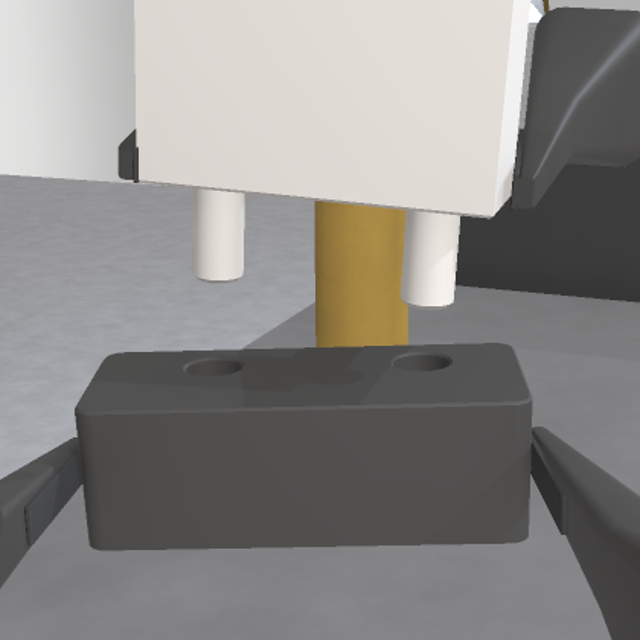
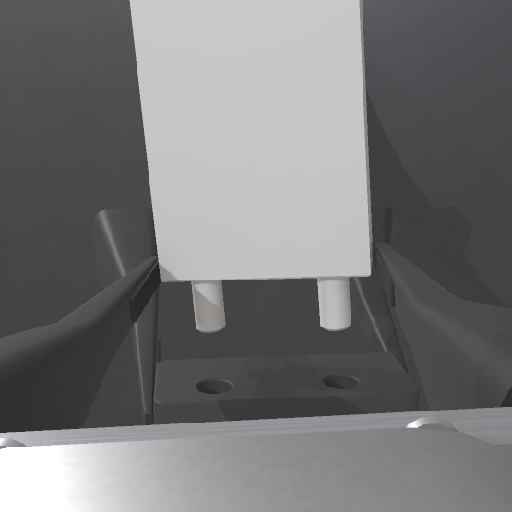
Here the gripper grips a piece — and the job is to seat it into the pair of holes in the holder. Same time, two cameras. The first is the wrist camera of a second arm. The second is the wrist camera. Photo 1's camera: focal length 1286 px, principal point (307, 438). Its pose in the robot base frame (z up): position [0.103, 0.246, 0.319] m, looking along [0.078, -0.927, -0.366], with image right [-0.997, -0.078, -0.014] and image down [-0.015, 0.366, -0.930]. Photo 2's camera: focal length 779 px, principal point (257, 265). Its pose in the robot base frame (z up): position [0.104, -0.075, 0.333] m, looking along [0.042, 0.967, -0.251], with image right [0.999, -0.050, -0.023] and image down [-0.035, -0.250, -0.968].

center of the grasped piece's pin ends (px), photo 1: (319, 290)
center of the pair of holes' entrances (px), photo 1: (317, 364)
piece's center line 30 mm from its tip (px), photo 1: (330, 45)
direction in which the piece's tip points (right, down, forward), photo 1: [-0.04, 0.92, 0.38]
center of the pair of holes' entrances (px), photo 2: (278, 383)
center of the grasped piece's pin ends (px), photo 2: (272, 327)
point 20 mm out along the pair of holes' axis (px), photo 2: (279, 295)
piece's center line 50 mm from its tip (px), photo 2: (255, 96)
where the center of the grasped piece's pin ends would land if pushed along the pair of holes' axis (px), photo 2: (272, 375)
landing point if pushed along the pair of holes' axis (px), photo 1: (322, 374)
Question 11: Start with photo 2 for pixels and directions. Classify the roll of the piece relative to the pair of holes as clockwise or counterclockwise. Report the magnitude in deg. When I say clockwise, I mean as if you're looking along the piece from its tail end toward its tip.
clockwise, 15 degrees
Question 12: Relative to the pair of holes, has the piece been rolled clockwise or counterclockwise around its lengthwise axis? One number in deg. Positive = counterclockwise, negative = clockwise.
-15
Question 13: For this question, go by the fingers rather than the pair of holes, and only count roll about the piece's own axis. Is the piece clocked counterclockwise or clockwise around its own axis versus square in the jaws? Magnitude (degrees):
clockwise, 8 degrees
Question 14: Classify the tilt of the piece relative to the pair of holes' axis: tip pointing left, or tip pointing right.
right
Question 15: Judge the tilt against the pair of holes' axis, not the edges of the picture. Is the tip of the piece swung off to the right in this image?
Yes.
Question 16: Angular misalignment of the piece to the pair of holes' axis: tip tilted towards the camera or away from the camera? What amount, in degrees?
0 degrees
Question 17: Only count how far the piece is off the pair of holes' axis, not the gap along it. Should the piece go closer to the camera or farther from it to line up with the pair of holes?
Closer
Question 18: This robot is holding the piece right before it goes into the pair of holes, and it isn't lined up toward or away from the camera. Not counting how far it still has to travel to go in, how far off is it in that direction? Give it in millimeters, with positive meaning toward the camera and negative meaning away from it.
-4.4 mm
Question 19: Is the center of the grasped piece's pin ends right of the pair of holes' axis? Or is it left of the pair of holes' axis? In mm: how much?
left, 1.4 mm
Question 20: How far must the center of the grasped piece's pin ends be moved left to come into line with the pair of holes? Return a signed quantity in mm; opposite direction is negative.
-1.4
